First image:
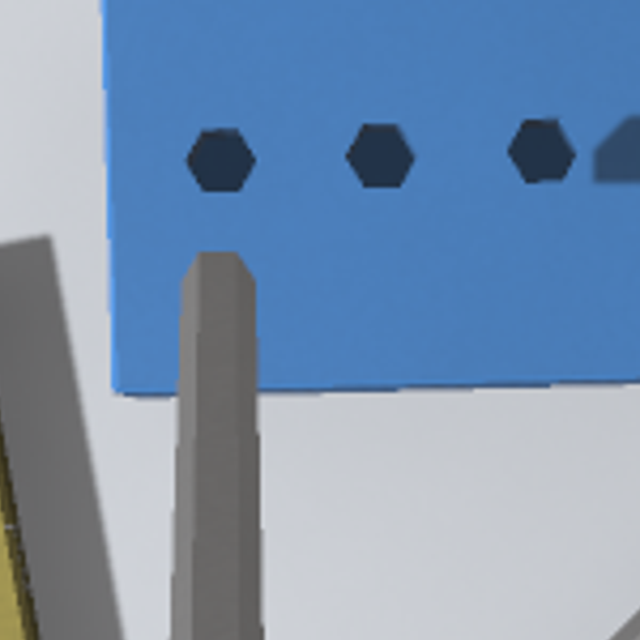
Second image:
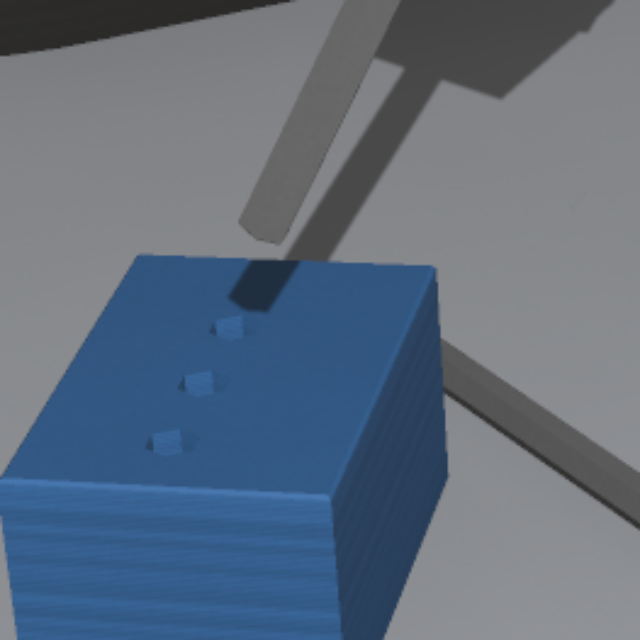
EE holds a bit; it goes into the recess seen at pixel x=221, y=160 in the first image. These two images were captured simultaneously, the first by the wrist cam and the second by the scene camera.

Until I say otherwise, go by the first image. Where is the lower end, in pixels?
(218,279)
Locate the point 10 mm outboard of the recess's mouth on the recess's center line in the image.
(212,145)
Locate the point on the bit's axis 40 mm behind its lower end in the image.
(216,605)
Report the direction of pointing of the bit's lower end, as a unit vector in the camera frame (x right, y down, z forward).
[-0.01, -0.49, 0.87]
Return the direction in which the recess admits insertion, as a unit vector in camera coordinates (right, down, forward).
[0.05, -0.03, 1.00]
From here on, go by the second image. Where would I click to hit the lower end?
(261,230)
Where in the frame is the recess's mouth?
(172,442)
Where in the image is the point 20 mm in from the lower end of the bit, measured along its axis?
(357,32)
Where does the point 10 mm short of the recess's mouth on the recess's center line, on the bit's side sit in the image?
(161,340)
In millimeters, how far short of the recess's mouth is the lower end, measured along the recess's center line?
20.4 mm
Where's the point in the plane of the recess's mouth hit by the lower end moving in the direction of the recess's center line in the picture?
(279,443)
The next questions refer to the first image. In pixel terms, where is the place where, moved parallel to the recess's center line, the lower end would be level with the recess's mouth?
(234,296)
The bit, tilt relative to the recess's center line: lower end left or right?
Left
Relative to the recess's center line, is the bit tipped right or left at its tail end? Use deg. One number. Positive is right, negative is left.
3
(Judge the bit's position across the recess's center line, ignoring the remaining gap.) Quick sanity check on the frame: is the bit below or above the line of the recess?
Below
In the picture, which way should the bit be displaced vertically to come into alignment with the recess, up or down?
Up
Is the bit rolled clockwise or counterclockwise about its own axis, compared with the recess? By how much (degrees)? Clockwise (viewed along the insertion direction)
Clockwise, 1°
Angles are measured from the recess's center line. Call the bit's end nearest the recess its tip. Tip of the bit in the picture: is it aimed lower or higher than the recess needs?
higher
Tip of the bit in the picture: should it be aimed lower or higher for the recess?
lower
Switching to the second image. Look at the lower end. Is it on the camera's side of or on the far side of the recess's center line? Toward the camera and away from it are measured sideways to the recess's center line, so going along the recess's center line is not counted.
Camera's side
